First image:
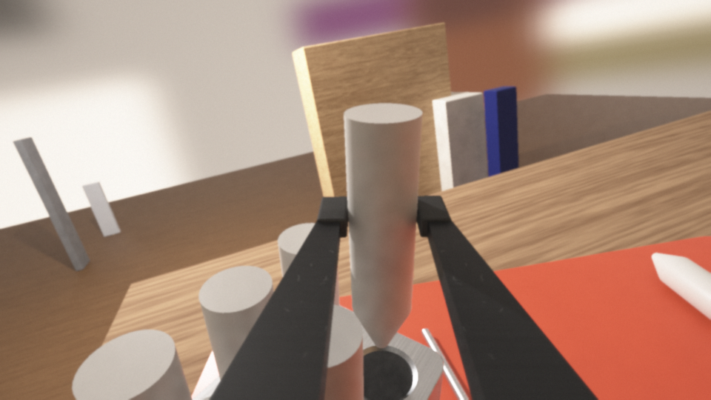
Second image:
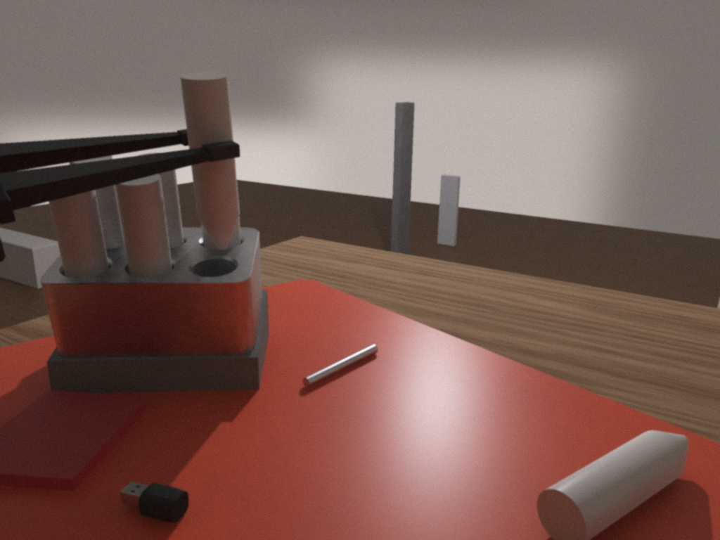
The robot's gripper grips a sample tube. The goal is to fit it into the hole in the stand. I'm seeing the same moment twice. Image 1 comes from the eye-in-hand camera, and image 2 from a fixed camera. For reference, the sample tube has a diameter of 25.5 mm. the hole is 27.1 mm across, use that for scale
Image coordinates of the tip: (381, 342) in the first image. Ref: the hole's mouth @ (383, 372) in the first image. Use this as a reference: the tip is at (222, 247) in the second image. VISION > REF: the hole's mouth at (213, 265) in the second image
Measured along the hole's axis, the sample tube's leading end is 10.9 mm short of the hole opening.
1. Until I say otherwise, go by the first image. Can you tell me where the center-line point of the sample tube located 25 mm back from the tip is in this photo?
(381, 300)

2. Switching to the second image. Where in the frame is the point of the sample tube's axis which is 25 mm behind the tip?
(218, 210)

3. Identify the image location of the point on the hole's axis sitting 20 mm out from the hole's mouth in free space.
(211, 237)

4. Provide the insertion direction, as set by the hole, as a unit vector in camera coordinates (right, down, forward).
[-0.04, 0.89, 0.45]

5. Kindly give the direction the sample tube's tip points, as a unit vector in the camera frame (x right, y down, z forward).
[-0.02, 0.89, 0.46]

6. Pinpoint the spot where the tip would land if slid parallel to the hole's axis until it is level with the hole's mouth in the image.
(223, 262)

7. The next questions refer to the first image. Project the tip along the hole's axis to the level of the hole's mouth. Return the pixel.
(381, 359)

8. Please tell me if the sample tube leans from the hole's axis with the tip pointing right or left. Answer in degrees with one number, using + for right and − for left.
0.4

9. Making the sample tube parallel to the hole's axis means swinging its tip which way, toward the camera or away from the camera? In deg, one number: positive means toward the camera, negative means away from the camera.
1.0

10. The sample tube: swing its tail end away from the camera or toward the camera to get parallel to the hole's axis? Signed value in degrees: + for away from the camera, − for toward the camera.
1.0

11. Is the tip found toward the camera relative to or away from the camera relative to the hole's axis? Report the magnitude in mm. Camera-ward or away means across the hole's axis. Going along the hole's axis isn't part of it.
6.8 mm away

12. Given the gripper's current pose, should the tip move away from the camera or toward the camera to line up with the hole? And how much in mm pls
6.8 mm toward

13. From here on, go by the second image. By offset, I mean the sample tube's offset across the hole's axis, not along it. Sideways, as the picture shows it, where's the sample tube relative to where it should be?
Too far right
